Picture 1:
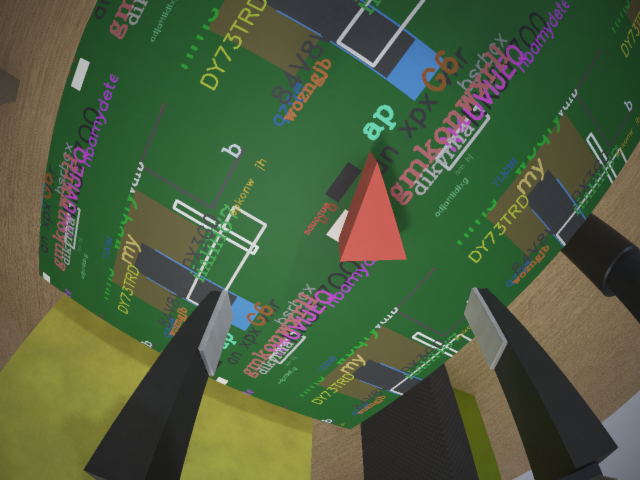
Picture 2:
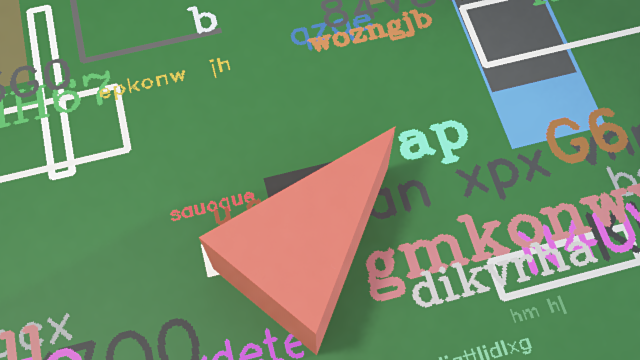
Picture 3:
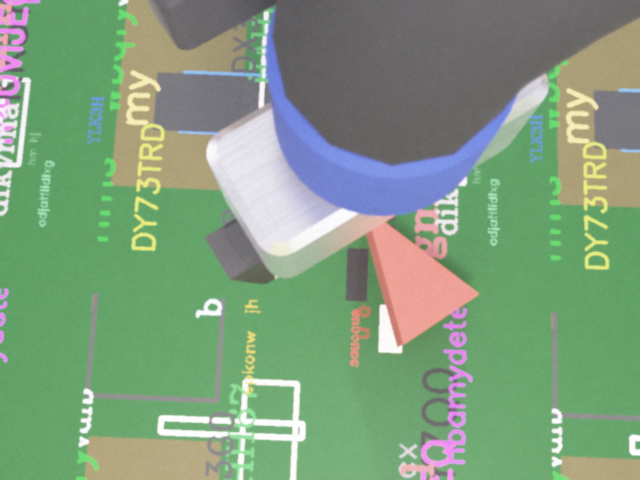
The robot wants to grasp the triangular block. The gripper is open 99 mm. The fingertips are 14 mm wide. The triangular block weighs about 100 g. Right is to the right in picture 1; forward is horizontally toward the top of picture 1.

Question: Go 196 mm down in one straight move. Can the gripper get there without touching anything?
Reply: No
